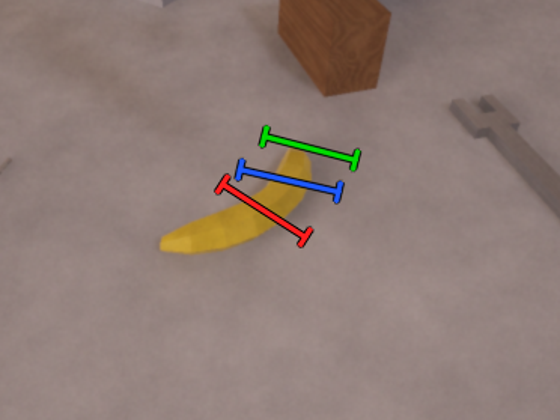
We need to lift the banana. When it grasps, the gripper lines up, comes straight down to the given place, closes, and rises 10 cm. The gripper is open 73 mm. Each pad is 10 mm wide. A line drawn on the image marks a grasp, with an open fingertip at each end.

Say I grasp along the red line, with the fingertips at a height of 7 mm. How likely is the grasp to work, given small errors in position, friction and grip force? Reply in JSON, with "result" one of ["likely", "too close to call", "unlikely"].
{"result": "likely"}
